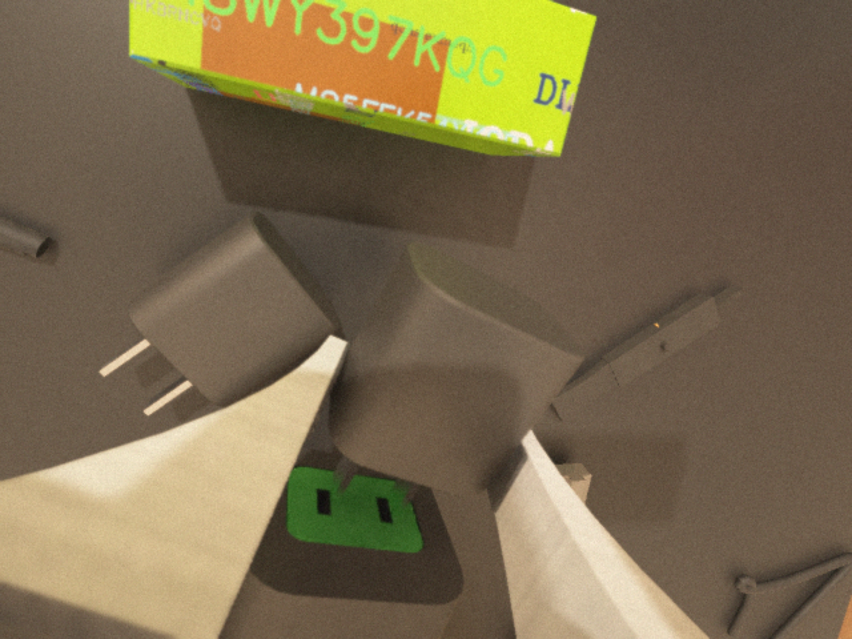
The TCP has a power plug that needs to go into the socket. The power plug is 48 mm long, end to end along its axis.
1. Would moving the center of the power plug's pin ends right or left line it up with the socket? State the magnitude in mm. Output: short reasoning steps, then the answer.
Tip at (364, 496), socket at (354, 505)
Gap along the axis ≈ 3.7 mm
Pushed straight in, it lands at (359, 512)
Its miss has a component of 6.3 px right
Scale that way ≈ 5.0 px/mm
Offset = 6.3 / 5.0 = 1.3 mm
So: left, 1.3 mm
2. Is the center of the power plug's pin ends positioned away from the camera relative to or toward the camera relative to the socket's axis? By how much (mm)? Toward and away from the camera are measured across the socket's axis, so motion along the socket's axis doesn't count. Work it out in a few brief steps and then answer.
Tip at (364, 496), socket at (354, 505)
Gap along the axis ≈ 3.7 mm
Pushed straight in, it lands at (359, 512)
Its miss has a component of 4.3 px toward the camera
Scale that way ≈ 3.23 px/mm
Offset = 4.3 / 3.23 = 1.3 mm
So: toward, 1.3 mm
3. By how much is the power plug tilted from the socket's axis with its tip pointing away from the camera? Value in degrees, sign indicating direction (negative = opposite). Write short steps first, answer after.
If it were straight, the power plug would be seen about 55° from end-on
It's seen about 50° from end-on
Its tail end leans 55 - 50 = 5° toward the camera, so its tip points away from the camera
So: +5
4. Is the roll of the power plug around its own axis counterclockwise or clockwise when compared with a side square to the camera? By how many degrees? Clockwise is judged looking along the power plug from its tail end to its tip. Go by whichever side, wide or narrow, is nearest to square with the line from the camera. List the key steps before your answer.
Across its tip, its midline runs from (331, 486) to (396, 505)
Square to the camera, that would run from (335, 475) to (394, 517)
So it's rolled about 26° counterclockwise
So: counterclockwise, 26 degrees
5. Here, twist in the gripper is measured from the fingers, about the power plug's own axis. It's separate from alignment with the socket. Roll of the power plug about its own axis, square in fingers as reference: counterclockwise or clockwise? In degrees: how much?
counterclockwise, 11 degrees
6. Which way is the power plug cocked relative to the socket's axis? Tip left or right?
left
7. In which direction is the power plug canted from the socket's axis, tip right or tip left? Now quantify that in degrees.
left, 10 degrees
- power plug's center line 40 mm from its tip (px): (470, 334)
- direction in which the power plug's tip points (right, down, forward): [-0.48, 0.81, 0.34]
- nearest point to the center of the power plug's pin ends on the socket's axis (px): (360, 490)
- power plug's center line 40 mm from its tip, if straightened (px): (434, 310)
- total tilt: 12 degrees
